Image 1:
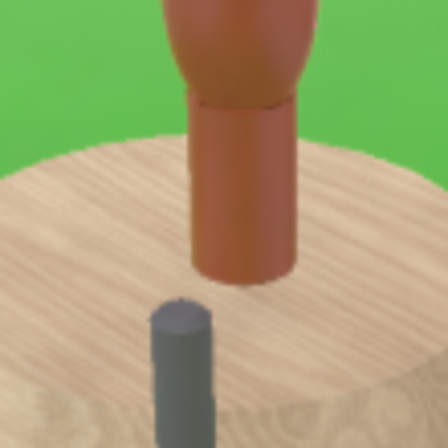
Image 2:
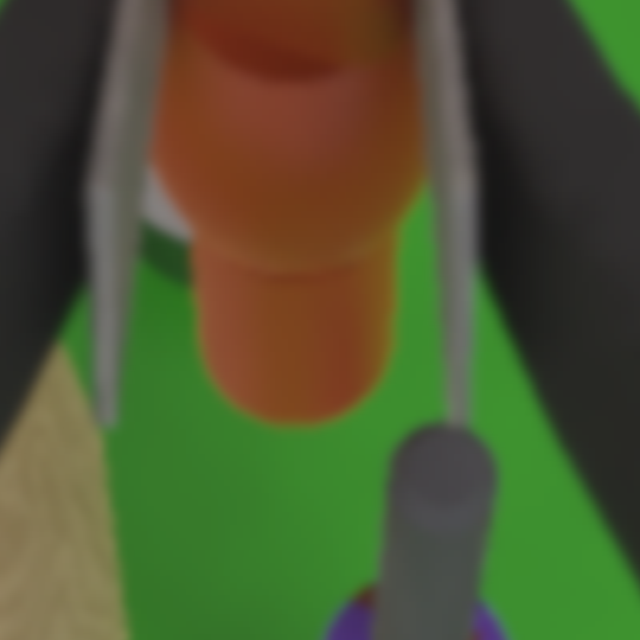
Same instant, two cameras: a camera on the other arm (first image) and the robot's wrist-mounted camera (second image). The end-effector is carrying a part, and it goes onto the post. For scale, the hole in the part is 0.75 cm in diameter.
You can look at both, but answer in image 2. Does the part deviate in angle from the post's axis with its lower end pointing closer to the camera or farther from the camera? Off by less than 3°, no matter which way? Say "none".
none
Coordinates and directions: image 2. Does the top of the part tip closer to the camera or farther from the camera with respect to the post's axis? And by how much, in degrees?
0°
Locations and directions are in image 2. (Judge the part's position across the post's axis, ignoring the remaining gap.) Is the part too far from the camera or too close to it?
Too far from the camera, by 7.6 mm.
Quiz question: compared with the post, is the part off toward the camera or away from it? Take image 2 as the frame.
Away from it
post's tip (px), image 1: [180, 308]
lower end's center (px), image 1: [243, 262]
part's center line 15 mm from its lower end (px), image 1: [242, 140]
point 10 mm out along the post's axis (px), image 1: [177, 227]
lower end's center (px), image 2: [296, 333]
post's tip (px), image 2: [444, 469]
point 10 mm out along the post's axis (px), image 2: [452, 405]
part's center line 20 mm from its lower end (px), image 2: [294, 188]
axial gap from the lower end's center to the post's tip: 0.2 mm
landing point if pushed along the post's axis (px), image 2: [296, 335]
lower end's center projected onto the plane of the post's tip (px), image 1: [244, 264]
